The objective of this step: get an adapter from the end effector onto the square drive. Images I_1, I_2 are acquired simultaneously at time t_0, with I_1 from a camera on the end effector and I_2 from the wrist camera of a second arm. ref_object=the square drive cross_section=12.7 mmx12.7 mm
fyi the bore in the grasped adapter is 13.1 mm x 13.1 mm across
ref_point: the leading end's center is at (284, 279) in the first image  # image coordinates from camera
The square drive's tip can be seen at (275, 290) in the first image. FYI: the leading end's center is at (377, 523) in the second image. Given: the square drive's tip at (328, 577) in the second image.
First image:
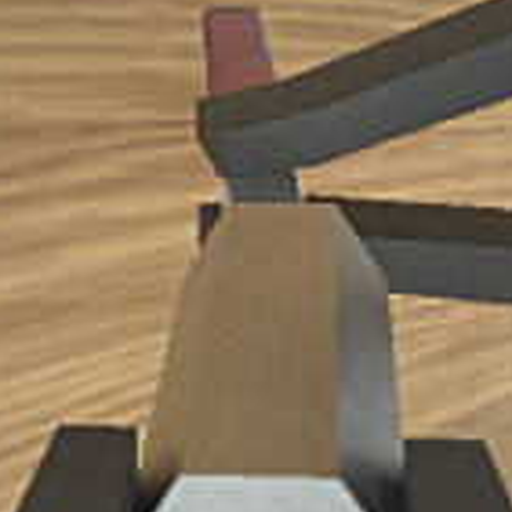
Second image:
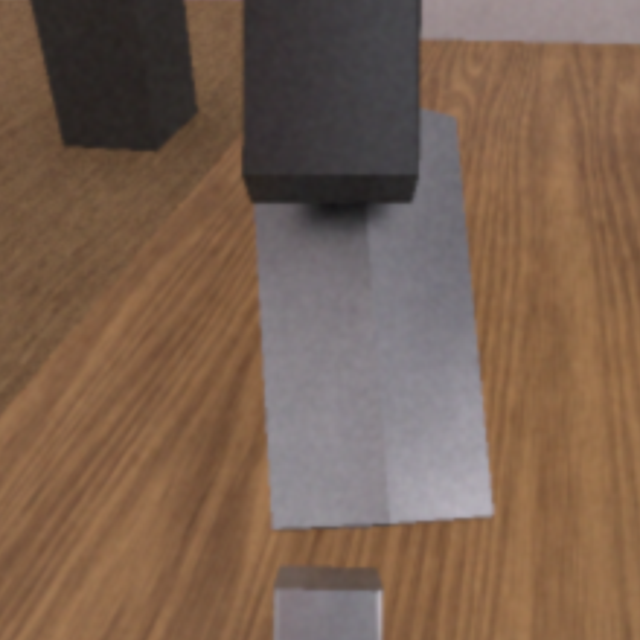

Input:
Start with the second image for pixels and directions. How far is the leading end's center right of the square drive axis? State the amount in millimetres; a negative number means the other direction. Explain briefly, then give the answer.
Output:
Leading end at (377, 523), square drive at (328, 577)
Gap along the axis ≈ 6.8 mm
Pushed straight on, it lands at (376, 579)
Its miss has a component of 48.2 px right
Scale that way ≈ 8.24 px/mm
Offset = 48.2 / 8.24 = 5.8 mm
Final answer: 5.8
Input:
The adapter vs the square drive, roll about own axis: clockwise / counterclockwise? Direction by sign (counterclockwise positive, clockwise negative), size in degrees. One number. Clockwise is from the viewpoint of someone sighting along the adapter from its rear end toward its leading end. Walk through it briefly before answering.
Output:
Across its leading end, its midline runs from (274, 530) to (479, 517)
Matched to the square drive, that would run from (274, 529) to (480, 517)
So it's rolled about 2° counterclockwise
Final answer: 2
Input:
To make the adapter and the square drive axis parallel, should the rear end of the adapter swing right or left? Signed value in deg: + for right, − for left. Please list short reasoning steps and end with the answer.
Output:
Leading end at (377, 523)
30 mm back along its center line: (359, 283)
If it were straight, that would be at (380, 276)
The difference has a component of 20.1 px left
At about 8.1 px/mm, that's 20.1 / 8.1 = 2.5 mm
Its rear end leans asin(2.5 / 30) = 5° that way, so its leading end points right
Final answer: 5
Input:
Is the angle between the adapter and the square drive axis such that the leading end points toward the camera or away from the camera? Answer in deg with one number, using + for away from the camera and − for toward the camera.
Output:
-8
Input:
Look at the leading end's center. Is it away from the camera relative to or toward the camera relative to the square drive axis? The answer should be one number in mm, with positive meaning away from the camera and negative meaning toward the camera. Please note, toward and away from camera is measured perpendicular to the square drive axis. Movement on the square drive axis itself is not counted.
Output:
-0.5
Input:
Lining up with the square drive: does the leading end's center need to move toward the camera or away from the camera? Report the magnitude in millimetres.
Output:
0.5 mm away
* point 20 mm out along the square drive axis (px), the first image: (289, 374)
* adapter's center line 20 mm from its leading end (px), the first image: (277, 377)
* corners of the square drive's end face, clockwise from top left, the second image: (279, 565), (377, 567), (383, 591), (272, 589)
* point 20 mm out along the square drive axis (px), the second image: (330, 413)
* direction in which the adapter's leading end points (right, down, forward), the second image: [0.06, 0.99, -0.14]
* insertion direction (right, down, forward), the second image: [-0.01, 1.00, 0.00]
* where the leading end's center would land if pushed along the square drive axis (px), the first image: (279, 255)
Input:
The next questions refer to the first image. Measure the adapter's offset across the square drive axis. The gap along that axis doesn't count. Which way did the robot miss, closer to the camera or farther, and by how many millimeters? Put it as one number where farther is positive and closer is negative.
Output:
-5.6 mm
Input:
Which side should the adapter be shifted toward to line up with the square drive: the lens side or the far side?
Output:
the far side
